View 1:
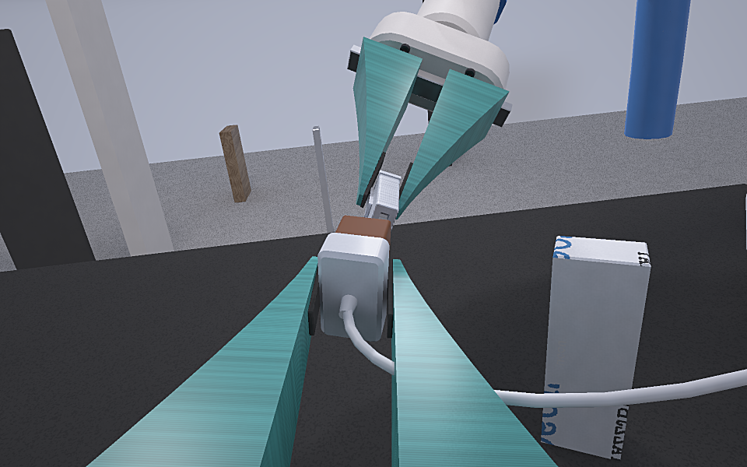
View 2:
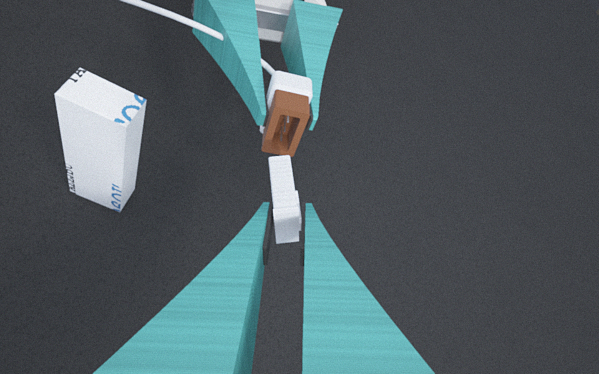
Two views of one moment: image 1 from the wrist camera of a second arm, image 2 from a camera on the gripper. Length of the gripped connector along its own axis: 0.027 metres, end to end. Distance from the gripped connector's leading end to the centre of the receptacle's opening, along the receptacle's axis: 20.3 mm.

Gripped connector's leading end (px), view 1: [378, 230]
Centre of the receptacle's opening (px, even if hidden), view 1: [365, 254]
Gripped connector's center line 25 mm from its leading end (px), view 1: [381, 199]
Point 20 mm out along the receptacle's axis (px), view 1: [376, 224]
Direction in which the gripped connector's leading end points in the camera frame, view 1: [-0.06, 0.52, -0.85]
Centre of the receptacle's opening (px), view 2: [284, 133]
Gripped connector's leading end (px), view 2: [280, 172]
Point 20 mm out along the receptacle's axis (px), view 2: [283, 167]
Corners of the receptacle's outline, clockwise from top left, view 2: [280, 114], [300, 118], [288, 151], [269, 147]
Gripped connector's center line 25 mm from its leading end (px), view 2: [286, 223]
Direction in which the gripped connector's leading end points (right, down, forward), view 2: [-0.12, -0.81, 0.58]
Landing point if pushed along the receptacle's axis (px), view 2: [281, 137]
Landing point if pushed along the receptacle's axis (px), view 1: [368, 261]
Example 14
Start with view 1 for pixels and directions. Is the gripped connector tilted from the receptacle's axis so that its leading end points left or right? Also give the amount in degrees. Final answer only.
Right, 7°
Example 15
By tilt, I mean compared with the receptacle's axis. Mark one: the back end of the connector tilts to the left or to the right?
left
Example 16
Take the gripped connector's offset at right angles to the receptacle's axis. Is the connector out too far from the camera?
Yes
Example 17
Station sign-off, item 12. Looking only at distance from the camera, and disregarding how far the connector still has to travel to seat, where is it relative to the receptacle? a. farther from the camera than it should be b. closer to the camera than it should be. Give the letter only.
a
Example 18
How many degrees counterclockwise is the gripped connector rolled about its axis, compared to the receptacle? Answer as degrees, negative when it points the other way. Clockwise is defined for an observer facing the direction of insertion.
16
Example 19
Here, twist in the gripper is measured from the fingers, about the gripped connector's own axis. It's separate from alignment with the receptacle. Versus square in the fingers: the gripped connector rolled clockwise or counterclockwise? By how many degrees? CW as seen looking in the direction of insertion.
0°
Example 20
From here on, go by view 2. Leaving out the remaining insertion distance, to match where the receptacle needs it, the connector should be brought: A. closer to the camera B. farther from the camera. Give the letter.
A
